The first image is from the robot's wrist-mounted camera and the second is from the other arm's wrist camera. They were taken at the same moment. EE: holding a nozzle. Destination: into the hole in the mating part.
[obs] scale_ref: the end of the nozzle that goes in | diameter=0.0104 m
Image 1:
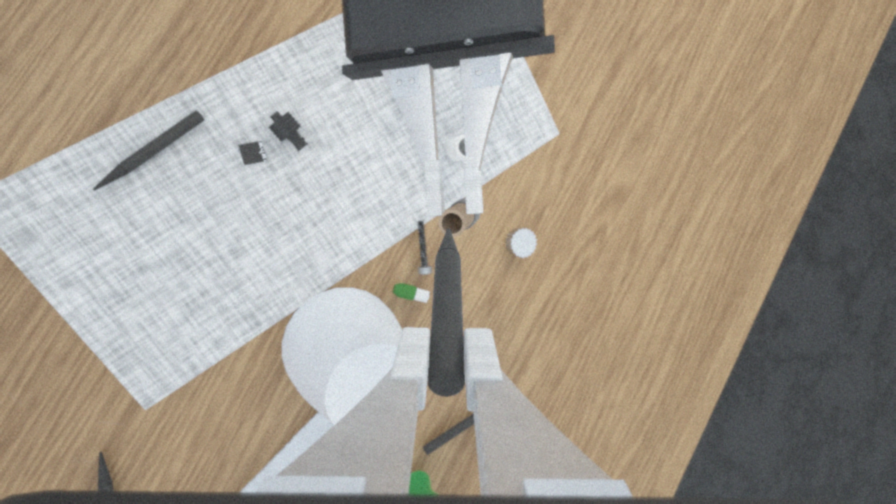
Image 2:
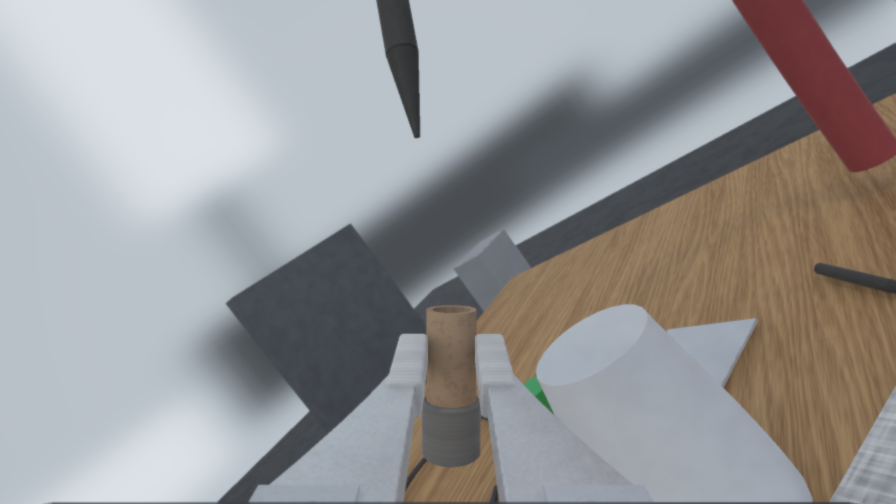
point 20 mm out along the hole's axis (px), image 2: (451, 247)
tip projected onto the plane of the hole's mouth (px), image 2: (417, 312)
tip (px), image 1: (448, 230)
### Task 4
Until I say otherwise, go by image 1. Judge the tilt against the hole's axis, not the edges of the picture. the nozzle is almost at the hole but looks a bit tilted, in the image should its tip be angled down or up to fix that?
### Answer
its tip should be angled down.
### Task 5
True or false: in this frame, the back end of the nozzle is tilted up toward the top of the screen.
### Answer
False
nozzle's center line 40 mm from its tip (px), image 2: (396, 23)
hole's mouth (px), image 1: (451, 223)
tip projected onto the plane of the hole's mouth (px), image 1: (468, 213)
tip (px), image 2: (417, 136)
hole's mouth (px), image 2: (451, 309)
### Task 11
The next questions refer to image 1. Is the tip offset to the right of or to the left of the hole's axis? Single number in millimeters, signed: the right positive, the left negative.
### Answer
9.9
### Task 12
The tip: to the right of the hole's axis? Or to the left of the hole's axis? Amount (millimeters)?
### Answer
right, 9.9 mm
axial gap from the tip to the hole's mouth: 53.9 mm
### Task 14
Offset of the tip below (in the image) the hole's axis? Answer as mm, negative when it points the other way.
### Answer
-6.0
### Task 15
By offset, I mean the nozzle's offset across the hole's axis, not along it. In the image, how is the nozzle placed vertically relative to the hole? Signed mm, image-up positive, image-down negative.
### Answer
+6.0 mm
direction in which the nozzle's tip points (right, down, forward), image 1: [0.00, -0.45, 0.89]
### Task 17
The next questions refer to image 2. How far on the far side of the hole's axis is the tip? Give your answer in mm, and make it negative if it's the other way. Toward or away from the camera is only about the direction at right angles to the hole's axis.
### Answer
-4.7
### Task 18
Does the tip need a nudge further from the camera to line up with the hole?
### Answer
yes
